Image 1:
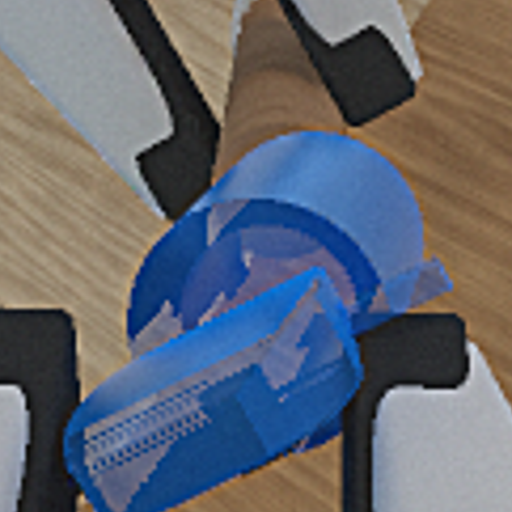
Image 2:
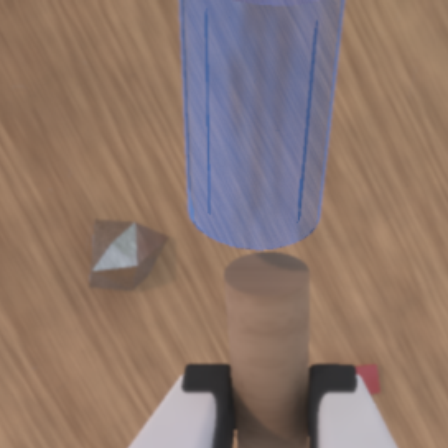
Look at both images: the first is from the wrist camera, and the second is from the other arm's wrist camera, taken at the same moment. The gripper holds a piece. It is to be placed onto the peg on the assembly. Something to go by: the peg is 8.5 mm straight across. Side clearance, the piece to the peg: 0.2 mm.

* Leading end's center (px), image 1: [315, 239]

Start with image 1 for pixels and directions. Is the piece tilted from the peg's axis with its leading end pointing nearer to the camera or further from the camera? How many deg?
Further, 4.6°

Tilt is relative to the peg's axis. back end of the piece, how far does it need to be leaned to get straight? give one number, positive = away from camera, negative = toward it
+4.6°
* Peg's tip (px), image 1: [281, 192]
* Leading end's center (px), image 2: [254, 211]

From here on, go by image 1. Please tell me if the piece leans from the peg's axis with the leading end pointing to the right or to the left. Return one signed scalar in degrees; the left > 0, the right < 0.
-7.7

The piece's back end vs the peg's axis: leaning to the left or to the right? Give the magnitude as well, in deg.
Left, 7.7°
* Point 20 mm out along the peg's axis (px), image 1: [277, 296]
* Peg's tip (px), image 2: [266, 273]
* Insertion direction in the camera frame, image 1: [-0.02, -0.36, 0.93]
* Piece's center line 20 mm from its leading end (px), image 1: [262, 324]
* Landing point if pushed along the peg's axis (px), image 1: [315, 213]
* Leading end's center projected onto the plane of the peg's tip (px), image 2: [256, 262]
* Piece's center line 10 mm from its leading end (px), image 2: [258, 112]

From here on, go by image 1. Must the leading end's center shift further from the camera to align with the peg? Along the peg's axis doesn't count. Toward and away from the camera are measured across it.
No

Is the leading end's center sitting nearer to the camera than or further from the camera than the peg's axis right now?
Further

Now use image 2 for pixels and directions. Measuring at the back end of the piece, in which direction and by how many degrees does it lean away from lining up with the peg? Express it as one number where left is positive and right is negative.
-3.9°

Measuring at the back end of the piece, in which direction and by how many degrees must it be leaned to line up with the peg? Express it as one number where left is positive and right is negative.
+3.9°
